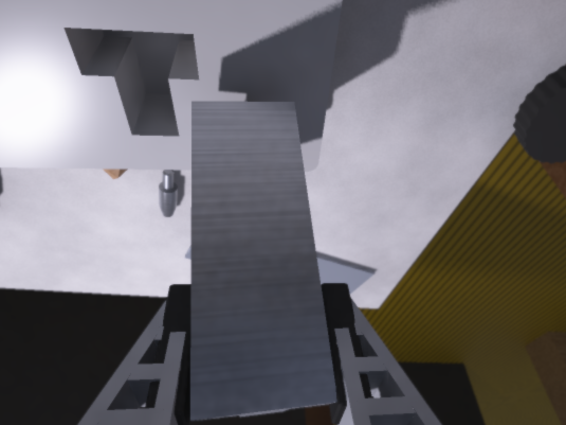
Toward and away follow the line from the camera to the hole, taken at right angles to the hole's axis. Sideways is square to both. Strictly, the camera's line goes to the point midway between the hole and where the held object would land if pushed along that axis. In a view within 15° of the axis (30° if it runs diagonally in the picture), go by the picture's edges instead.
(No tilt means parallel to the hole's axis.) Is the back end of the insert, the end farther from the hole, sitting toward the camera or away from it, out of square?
Away from it

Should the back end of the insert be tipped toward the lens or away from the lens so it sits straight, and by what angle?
Toward the lens, 12.7°

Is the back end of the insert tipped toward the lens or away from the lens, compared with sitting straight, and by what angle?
Away from the lens, 12.7°

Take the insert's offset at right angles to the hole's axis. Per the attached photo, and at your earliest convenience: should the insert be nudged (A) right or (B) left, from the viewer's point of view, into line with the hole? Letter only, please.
B

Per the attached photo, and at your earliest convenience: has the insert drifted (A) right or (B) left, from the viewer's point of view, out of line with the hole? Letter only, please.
A

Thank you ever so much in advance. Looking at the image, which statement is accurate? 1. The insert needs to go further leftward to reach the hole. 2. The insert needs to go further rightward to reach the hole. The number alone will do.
1

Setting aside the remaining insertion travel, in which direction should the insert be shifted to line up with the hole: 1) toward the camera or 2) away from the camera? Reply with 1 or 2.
1

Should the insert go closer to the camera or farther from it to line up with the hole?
Closer

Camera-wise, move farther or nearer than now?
Nearer

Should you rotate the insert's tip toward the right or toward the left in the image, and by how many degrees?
Toward the right, 7.4°
